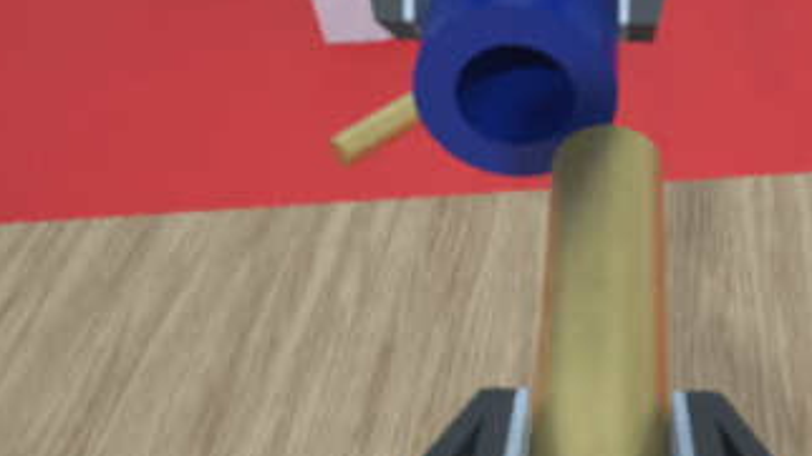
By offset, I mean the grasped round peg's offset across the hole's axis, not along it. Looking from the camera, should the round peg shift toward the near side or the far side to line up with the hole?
Near side

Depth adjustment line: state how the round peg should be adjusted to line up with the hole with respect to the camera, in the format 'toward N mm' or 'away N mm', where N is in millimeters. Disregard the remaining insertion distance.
toward 9 mm

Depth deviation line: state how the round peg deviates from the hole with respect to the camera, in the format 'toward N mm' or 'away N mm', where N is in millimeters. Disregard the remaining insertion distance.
away 9 mm

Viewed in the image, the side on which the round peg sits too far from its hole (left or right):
Right
